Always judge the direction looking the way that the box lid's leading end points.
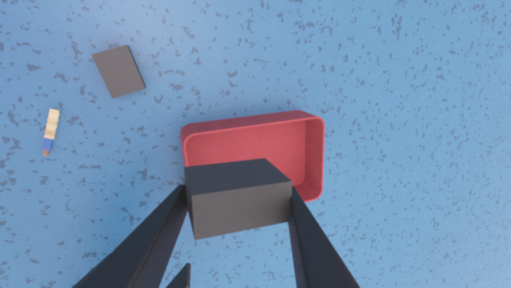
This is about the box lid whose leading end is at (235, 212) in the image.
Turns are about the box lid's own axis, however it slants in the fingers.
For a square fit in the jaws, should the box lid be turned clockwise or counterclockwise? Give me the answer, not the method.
clockwise
